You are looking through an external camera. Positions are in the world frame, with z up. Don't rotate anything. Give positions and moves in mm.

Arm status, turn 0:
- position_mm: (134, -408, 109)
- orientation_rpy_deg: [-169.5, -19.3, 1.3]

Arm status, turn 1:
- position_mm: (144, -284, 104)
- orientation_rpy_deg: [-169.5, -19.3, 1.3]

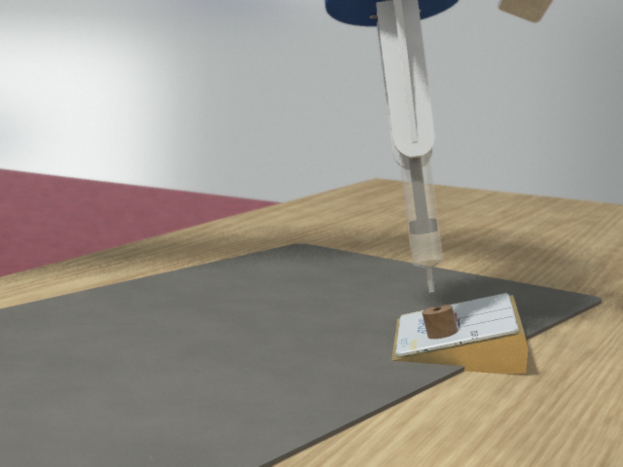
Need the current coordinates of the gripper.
(144, -284, 104)

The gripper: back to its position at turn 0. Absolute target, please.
(134, -408, 109)
